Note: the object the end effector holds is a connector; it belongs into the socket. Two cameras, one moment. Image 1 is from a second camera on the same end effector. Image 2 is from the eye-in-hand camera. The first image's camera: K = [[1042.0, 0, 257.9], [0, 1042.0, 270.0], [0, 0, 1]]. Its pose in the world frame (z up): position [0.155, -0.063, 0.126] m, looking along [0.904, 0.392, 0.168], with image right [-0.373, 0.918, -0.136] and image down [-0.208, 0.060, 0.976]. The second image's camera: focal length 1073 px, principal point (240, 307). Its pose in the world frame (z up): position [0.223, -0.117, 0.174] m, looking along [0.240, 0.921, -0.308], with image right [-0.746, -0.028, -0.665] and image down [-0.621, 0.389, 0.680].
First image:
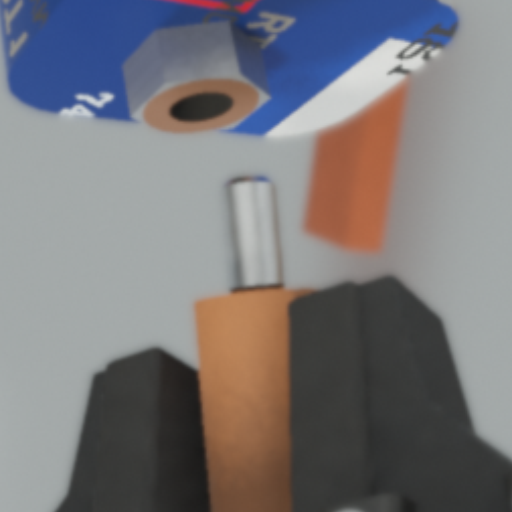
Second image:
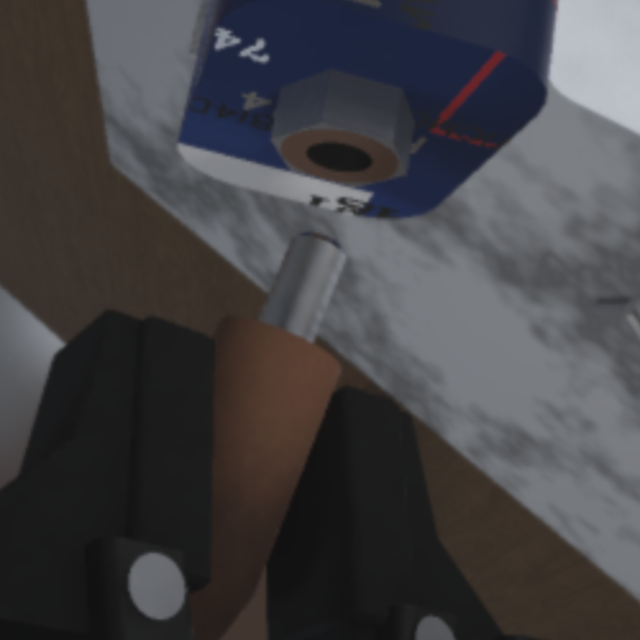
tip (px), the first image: (246, 179)
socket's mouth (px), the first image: (201, 107)
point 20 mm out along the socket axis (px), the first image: (238, 310)
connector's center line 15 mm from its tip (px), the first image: (262, 339)
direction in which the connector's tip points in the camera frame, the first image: [-0.10, -0.99, 0.10]
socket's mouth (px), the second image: (339, 157)
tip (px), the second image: (321, 241)
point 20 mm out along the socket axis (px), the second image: (302, 362)
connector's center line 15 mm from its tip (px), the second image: (263, 386)
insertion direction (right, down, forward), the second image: [0.19, -0.94, 0.28]
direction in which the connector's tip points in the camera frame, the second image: [0.37, -0.89, 0.27]
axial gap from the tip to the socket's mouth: 7.3 mm
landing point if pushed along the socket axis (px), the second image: (334, 171)
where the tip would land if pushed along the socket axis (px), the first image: (233, 108)
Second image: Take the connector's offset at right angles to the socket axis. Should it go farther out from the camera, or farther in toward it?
Farther in toward the camera, 3.3 mm.
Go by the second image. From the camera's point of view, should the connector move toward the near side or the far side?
Toward the near side.
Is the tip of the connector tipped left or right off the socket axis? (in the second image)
right
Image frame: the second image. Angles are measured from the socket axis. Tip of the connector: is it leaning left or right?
Right.
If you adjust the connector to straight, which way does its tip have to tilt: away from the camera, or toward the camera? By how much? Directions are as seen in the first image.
Away from the camera, 10 degrees
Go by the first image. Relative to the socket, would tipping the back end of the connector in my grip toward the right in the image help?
Yes
